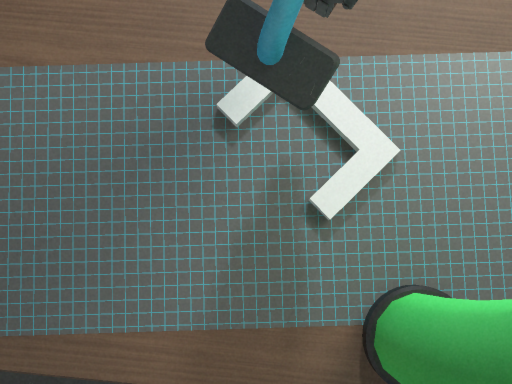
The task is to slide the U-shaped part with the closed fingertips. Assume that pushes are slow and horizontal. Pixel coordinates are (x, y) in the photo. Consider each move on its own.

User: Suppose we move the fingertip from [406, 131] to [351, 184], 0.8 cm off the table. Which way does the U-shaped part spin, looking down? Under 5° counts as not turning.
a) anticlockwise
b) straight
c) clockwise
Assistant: c

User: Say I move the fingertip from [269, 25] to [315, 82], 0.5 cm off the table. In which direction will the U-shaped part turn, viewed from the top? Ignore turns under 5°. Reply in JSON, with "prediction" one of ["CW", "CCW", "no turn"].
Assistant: {"prediction": "CW"}

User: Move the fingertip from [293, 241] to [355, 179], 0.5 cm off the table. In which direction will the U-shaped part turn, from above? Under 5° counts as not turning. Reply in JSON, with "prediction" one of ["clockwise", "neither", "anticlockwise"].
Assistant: {"prediction": "anticlockwise"}
